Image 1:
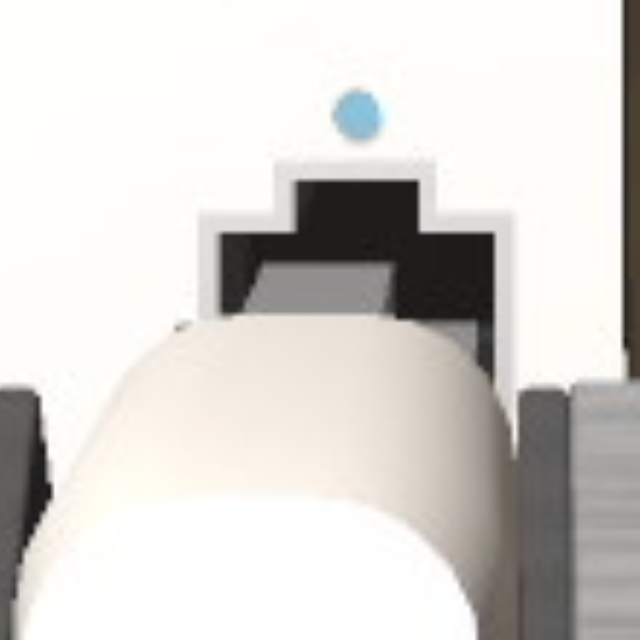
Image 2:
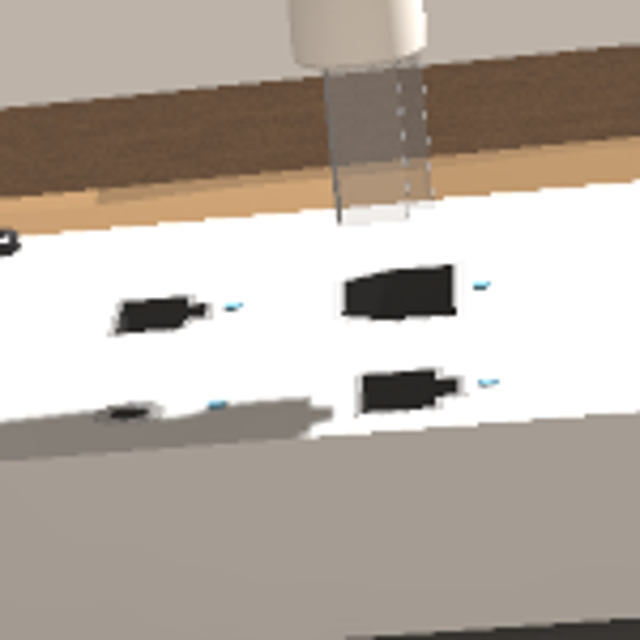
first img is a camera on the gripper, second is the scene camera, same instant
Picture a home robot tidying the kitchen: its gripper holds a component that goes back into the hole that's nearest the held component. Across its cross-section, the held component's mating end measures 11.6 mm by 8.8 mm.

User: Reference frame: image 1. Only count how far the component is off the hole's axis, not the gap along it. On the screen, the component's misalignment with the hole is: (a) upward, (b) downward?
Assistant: (b) downward
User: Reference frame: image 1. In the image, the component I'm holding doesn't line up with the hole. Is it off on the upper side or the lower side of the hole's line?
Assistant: lower
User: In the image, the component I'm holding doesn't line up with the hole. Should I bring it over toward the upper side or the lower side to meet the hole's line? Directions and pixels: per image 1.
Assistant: upper
